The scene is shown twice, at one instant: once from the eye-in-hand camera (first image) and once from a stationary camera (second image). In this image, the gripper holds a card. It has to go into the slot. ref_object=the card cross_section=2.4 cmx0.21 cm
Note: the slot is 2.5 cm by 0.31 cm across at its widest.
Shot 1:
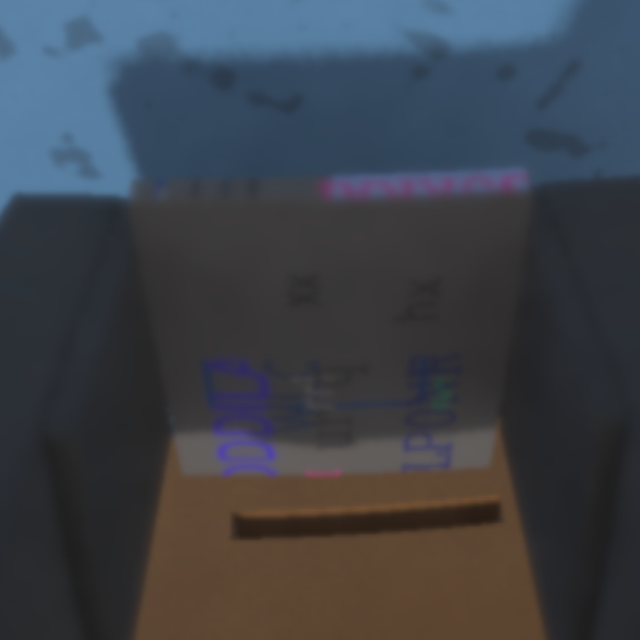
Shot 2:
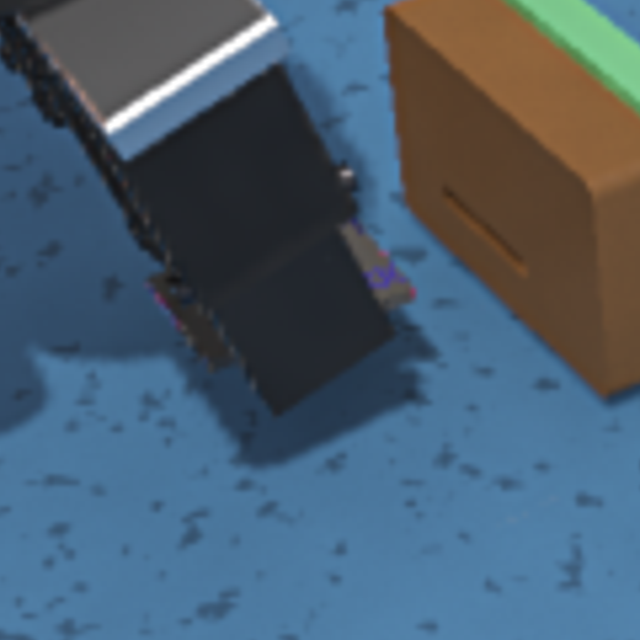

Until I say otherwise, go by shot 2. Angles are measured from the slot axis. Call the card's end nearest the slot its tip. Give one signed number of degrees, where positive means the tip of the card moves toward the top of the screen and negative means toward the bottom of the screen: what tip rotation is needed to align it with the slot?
2

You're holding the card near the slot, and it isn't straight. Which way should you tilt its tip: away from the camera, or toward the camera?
away

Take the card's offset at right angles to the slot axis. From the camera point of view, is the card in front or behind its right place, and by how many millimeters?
In front, 4 mm

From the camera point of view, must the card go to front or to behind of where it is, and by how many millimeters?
To behind, 4 mm

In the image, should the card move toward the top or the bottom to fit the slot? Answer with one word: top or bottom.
bottom

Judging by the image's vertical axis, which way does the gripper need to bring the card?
Down
